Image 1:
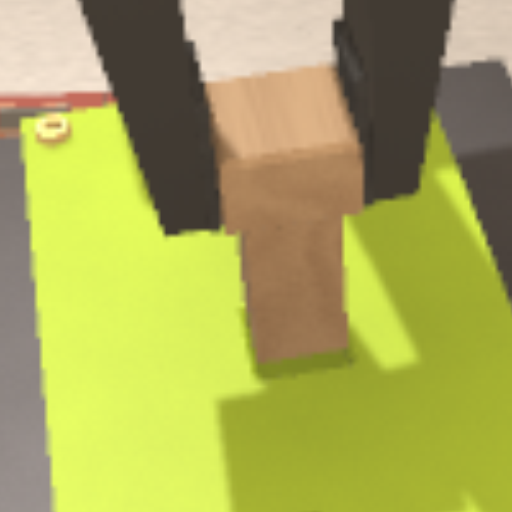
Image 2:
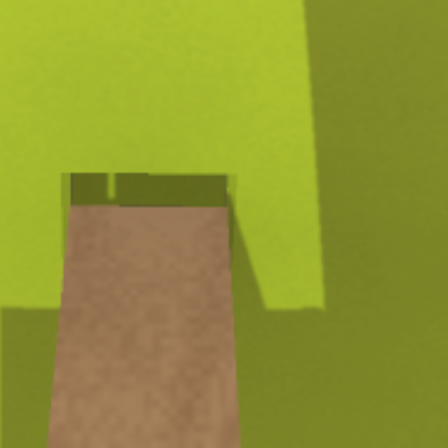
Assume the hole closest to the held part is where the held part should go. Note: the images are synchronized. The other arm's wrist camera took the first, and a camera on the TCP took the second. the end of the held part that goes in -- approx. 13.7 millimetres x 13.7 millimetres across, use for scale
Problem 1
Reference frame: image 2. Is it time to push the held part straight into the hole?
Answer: Yes. It's lined up and straight, so slide it straight in.
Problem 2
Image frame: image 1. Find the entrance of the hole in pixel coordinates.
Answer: [296, 335]
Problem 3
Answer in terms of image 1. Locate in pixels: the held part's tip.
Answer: [295, 325]
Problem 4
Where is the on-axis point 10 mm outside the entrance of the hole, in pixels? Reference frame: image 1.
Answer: [292, 289]
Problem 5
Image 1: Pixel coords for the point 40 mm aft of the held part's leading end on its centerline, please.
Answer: [278, 122]
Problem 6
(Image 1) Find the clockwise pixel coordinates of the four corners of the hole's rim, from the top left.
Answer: [243, 311], [332, 295], [351, 361], [258, 377]
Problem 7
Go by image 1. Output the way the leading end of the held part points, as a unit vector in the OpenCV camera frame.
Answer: [0.05, 0.77, 0.64]
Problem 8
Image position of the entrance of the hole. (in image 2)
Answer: [148, 235]
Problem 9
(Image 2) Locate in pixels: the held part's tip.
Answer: [147, 256]
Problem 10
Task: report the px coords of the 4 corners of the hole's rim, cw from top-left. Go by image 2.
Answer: [69, 179], [228, 181], [221, 289], [71, 288]
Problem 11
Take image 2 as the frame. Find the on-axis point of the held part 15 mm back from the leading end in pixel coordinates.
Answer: [144, 418]
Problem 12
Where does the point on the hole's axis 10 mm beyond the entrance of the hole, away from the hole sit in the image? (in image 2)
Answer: [145, 335]
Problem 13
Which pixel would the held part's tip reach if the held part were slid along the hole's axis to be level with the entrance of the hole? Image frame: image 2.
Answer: [147, 236]
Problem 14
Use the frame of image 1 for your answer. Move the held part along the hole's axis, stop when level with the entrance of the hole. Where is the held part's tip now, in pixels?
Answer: [296, 335]
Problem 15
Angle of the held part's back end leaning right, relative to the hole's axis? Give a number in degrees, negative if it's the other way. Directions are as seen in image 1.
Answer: 0
